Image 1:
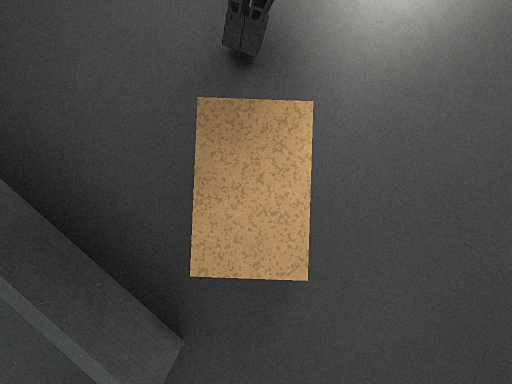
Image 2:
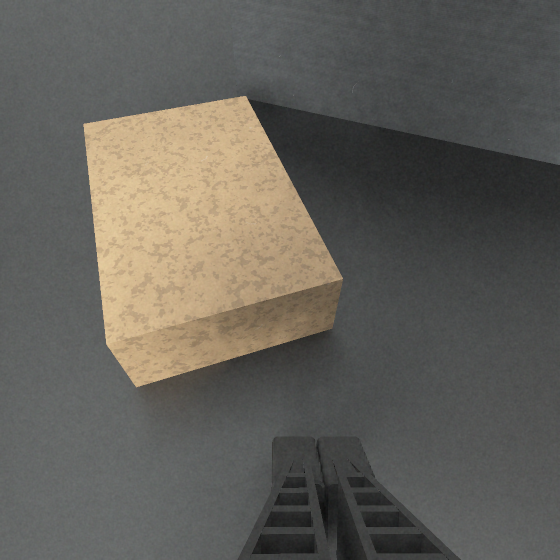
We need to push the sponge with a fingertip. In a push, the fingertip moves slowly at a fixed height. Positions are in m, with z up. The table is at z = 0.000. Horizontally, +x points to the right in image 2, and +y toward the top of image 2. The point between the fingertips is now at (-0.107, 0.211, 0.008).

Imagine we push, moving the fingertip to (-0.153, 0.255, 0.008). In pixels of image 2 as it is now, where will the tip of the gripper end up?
(159, 313)

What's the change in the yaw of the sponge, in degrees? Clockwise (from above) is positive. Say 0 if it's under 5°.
19
